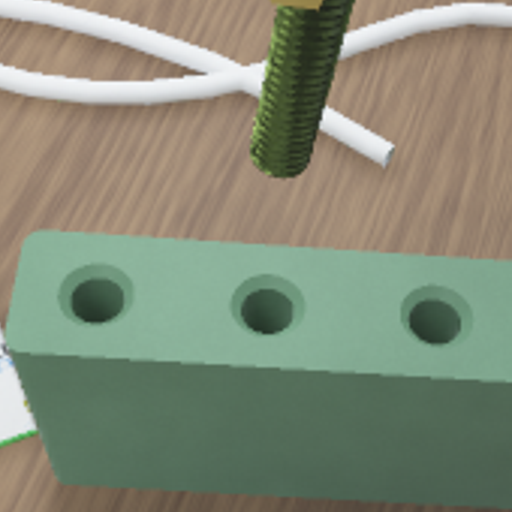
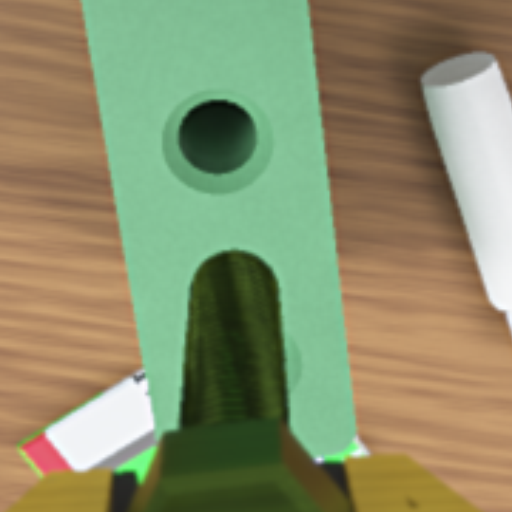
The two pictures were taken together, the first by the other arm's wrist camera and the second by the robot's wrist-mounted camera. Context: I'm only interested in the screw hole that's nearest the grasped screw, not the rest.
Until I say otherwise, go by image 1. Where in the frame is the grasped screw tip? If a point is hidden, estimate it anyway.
(279, 156)
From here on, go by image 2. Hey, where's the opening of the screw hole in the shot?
(217, 142)
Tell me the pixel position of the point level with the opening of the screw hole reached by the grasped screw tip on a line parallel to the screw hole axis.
(224, 143)
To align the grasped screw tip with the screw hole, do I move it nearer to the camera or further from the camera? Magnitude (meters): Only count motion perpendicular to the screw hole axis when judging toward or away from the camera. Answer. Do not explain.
Nearer, 0.0001 m
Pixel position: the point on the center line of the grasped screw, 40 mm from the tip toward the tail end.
(234, 502)
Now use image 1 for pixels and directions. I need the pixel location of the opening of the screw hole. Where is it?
(268, 305)
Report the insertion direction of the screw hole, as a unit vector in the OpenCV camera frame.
[-0.07, 0.49, 0.87]
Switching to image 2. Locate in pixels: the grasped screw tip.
(234, 290)
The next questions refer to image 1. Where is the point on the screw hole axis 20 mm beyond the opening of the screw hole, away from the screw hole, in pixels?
(274, 230)
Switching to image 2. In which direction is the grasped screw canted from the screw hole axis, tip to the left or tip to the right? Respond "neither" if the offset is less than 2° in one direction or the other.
neither
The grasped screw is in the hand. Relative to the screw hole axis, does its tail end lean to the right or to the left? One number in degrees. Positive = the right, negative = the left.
-1
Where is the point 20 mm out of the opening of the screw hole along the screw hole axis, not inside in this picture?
(221, 214)
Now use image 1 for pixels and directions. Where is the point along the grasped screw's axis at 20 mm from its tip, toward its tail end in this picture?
(308, 35)
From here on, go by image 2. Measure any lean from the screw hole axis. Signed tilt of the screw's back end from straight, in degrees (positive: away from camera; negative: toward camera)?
-6°
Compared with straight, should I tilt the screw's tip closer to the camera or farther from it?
Closer to the camera.
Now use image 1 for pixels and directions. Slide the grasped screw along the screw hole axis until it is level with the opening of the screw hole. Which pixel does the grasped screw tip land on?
(266, 309)
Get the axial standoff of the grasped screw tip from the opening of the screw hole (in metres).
0.0369 m
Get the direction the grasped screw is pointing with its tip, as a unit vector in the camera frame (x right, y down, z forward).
[-0.17, 0.49, 0.85]
